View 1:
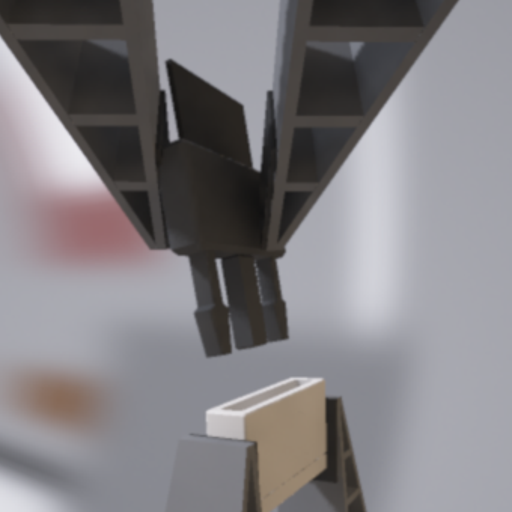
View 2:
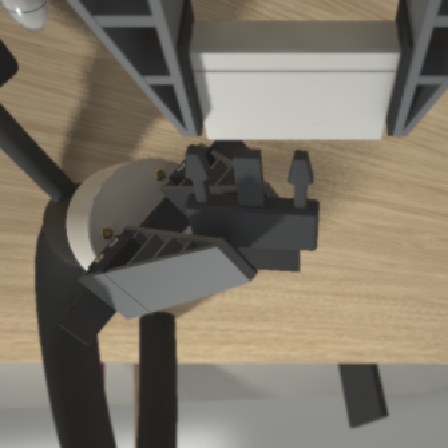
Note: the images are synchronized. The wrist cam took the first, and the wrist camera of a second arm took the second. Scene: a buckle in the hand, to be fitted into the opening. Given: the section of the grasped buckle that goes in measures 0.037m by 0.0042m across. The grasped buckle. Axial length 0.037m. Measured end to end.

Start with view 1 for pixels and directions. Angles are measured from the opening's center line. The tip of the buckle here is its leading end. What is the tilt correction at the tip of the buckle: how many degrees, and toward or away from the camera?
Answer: 4° away from the camera
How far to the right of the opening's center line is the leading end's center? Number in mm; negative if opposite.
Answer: -4
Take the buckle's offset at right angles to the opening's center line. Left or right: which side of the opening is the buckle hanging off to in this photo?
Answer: left
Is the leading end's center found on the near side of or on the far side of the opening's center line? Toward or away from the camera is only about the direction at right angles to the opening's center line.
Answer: Near side
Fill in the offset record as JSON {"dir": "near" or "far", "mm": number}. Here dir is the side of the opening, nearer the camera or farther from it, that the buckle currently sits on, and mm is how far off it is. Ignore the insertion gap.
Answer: {"dir": "near", "mm": 13}
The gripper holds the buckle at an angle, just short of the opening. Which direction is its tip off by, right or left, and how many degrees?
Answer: Right, 7 degrees
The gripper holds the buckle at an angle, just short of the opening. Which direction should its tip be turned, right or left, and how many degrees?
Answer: Left, 7 degrees
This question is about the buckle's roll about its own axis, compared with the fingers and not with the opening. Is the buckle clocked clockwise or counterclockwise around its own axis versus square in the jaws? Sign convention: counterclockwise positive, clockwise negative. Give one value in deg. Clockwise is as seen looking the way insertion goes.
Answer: -29
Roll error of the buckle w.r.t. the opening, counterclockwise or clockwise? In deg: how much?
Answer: 5° counterclockwise
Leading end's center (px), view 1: (252, 347)
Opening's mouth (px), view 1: (272, 393)
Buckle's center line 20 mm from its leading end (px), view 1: (236, 251)
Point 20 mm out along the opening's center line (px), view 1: (269, 307)
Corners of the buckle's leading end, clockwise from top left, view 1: (204, 358), (273, 341), (289, 338), (224, 355)
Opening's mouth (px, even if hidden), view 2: (294, 125)
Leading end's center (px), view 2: (246, 152)
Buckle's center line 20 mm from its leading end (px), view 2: (252, 204)
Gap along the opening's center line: 12 mm
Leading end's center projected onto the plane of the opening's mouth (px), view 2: (242, 118)
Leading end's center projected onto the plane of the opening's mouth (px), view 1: (254, 405)
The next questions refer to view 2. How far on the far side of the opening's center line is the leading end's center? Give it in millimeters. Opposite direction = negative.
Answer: 3
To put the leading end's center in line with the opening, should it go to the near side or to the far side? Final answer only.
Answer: Near side
